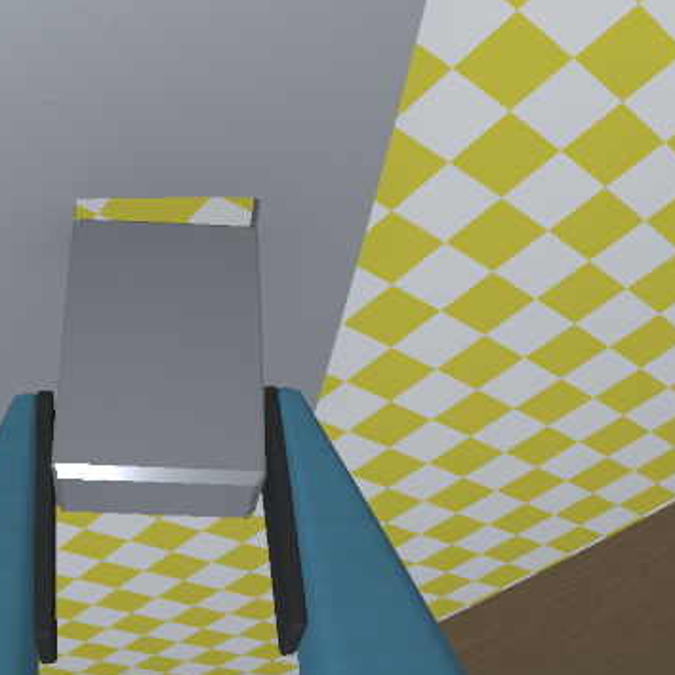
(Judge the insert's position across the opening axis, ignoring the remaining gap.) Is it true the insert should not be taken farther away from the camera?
Yes
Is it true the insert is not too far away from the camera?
No
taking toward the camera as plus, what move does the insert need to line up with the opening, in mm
+1.4 mm
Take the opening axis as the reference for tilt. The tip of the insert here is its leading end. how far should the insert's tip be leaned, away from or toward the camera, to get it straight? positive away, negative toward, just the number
+4.3°
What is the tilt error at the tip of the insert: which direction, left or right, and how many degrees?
Right, 4.5°
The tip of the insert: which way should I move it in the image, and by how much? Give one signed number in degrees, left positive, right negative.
4.5°
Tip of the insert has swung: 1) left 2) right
2
